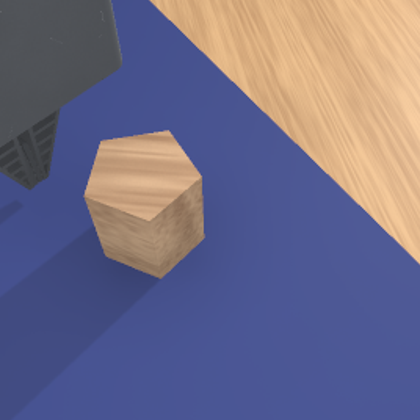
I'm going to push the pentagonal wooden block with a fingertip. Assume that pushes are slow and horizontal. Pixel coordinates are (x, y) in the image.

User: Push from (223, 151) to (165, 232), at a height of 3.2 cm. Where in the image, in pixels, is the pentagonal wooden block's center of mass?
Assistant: (147, 205)

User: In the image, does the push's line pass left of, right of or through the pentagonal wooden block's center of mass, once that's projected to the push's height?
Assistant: Right of it

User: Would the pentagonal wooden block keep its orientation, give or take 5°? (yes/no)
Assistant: no
